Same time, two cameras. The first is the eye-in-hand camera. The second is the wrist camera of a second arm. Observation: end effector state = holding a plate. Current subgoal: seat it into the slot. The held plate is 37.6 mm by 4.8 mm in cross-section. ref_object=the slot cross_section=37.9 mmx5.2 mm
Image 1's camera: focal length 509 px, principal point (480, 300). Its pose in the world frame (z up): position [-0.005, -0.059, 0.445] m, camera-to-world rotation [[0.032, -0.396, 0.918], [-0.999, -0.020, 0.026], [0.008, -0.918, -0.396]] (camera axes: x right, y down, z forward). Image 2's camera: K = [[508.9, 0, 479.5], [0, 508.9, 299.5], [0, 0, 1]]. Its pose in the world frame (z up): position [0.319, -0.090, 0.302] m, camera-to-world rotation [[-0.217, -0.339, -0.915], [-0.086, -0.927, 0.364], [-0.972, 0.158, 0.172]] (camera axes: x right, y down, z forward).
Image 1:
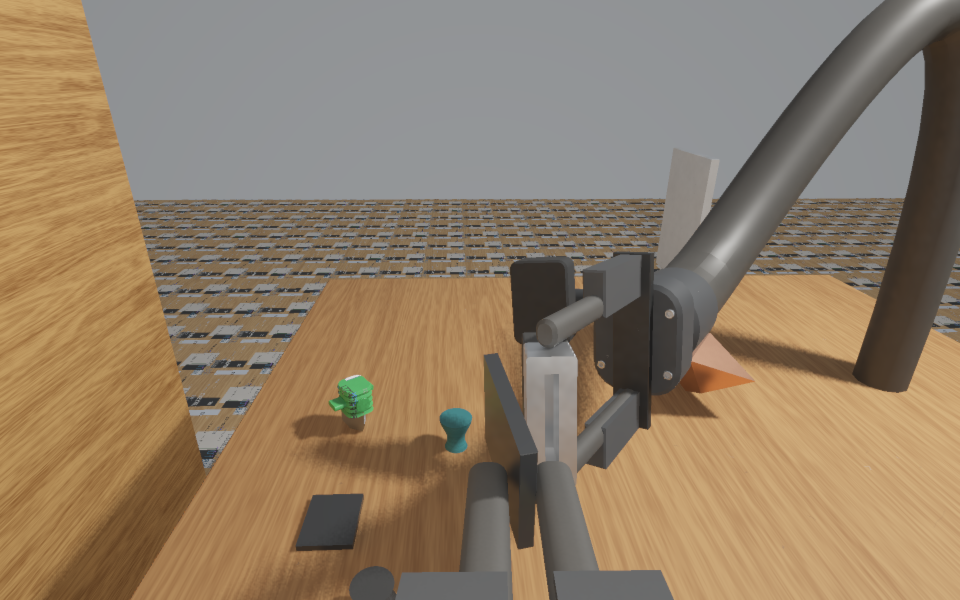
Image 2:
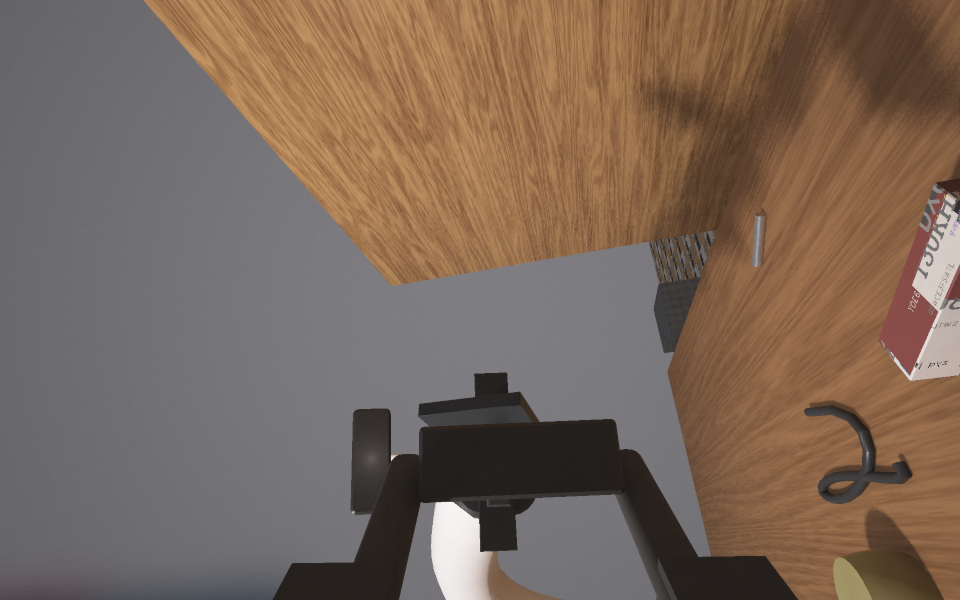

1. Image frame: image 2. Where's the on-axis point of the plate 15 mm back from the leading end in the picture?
(481, 418)
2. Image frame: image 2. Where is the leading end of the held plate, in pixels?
(467, 404)
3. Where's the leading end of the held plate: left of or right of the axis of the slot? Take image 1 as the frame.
Left
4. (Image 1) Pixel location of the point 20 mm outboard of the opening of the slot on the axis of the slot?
(558, 448)
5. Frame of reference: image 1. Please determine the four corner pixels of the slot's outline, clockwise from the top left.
(544, 374), (558, 374), (559, 470), (545, 470)
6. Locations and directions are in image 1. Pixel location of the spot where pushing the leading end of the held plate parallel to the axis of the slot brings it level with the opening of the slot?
(491, 389)
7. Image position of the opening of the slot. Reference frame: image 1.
(552, 423)
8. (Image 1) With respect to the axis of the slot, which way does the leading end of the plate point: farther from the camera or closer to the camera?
Closer
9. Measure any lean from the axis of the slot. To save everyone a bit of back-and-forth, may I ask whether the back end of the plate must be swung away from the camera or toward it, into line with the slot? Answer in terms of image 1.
Toward
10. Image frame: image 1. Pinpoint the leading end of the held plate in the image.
(491, 397)
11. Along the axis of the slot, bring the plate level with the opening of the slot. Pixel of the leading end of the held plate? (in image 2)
(467, 399)
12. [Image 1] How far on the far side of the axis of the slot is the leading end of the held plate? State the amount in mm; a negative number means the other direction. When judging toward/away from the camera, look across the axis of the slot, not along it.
-16
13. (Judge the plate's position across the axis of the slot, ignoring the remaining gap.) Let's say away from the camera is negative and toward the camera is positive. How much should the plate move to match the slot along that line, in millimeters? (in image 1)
-16 mm
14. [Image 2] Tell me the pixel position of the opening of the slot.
(511, 467)
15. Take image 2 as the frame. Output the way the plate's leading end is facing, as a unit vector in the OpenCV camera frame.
[-0.31, -0.53, -0.79]
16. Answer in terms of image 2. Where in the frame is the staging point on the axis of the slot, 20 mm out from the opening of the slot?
(508, 471)
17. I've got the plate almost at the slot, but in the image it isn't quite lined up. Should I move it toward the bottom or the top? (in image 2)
bottom
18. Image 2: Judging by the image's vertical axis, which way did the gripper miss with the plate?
Up
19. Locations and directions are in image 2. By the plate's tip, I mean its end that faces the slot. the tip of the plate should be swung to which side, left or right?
right
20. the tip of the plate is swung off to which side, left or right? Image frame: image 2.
left
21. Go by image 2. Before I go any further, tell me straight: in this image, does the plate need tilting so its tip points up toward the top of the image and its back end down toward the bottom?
No
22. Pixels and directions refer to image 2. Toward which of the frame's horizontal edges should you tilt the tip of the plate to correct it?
Toward the bottom edge
